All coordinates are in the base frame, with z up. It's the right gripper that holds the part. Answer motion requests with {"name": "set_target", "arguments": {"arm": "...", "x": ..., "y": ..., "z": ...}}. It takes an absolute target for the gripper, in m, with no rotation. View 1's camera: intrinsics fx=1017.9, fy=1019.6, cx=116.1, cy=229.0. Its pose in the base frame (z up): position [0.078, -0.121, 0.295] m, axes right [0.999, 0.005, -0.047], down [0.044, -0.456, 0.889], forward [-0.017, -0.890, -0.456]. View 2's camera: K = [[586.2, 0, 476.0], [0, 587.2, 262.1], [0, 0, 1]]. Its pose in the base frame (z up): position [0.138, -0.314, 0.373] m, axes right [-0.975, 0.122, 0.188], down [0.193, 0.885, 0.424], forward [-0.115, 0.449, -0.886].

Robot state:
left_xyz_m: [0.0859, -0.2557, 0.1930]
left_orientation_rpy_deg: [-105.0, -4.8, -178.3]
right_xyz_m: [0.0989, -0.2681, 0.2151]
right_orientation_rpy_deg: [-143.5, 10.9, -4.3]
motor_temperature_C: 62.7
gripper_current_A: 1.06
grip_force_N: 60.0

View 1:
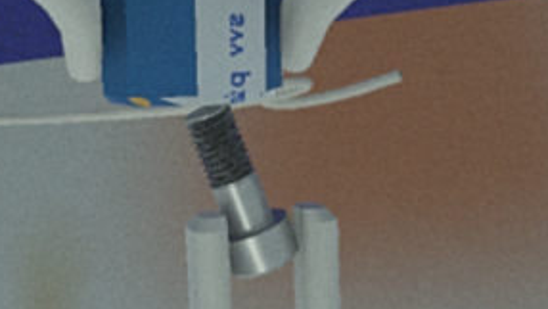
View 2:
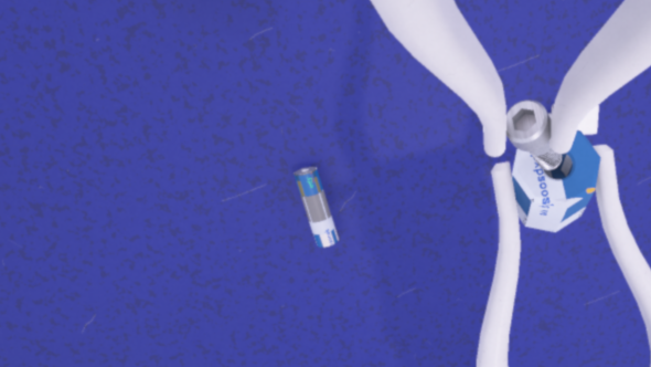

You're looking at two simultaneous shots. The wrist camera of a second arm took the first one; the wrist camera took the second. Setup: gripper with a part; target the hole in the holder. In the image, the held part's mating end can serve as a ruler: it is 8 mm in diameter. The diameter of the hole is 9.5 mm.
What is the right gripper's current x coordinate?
0.0989 m
